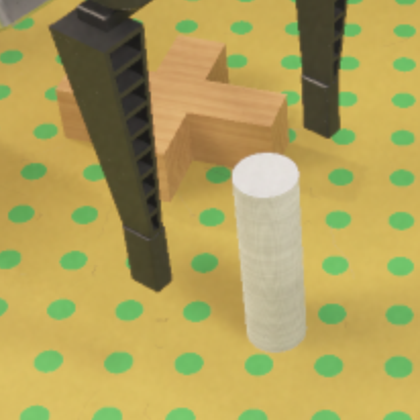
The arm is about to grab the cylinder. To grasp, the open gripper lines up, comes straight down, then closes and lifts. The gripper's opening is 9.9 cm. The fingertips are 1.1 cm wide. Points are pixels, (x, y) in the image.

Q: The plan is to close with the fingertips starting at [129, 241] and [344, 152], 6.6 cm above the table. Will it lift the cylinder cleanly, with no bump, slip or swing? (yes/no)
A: no
